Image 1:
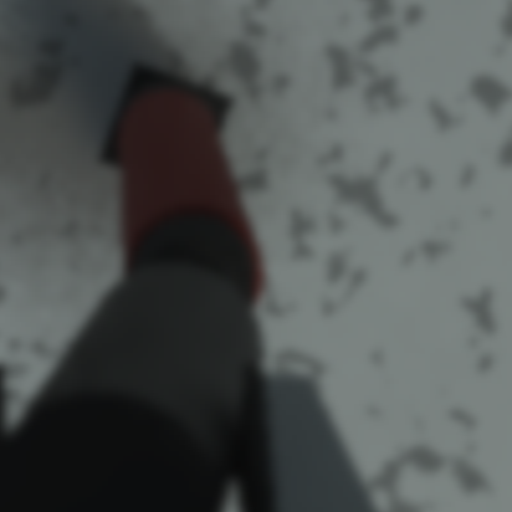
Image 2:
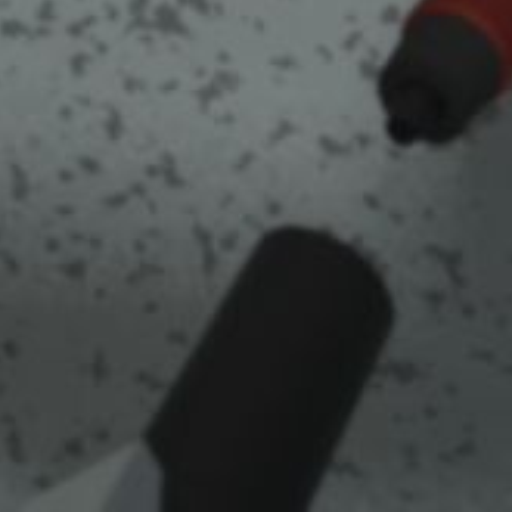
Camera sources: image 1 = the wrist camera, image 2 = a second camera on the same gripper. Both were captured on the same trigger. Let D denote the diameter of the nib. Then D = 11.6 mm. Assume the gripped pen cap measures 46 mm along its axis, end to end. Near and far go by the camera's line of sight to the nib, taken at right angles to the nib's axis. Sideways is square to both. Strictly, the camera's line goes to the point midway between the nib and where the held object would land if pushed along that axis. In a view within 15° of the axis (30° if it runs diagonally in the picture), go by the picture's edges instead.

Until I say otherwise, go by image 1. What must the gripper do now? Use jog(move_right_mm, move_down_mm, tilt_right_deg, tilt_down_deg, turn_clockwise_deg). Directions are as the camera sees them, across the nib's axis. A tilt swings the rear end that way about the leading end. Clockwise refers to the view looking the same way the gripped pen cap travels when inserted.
jog(2.7, 0.2, 7, 1, 0)
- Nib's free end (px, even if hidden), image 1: (199, 306)
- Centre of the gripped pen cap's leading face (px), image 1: (174, 351)
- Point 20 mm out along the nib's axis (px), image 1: (209, 357)
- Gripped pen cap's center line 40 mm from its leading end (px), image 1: (115, 480)
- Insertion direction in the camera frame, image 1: [0.02, -0.24, 0.97]
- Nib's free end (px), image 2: (399, 132)
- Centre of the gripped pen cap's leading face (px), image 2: (324, 284)
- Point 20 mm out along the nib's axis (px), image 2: (306, 265)
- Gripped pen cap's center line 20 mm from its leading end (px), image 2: (218, 484)
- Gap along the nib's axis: 19.1 mm
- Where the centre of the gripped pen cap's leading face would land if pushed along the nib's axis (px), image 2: (411, 155)
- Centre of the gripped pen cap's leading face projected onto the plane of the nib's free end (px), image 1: (168, 303)
